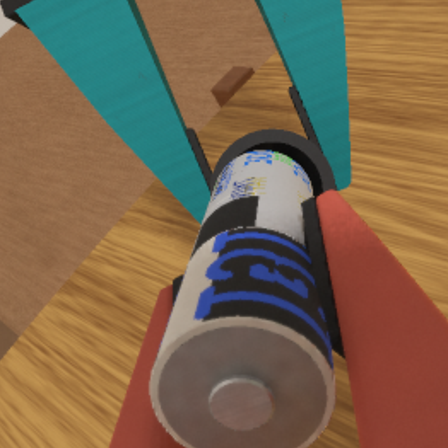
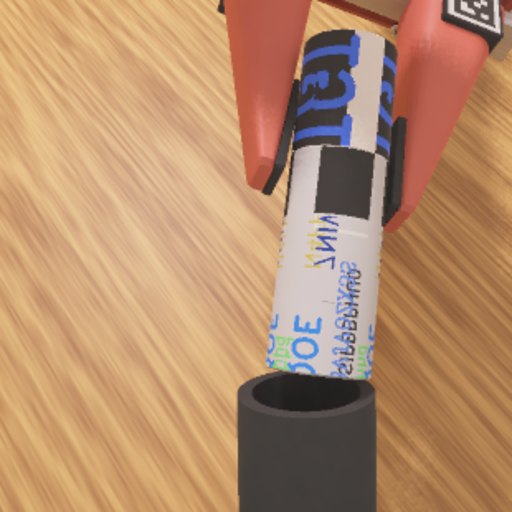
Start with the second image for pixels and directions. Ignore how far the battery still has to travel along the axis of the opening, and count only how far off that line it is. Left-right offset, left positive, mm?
-2 mm
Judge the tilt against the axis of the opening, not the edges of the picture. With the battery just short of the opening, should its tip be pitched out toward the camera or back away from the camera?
Back away from the camera
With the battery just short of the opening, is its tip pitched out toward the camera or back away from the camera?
Out toward the camera
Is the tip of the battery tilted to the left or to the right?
The tip is tilted to the left.
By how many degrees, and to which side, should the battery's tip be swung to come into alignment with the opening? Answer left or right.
7 degrees, right
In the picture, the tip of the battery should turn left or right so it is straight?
right
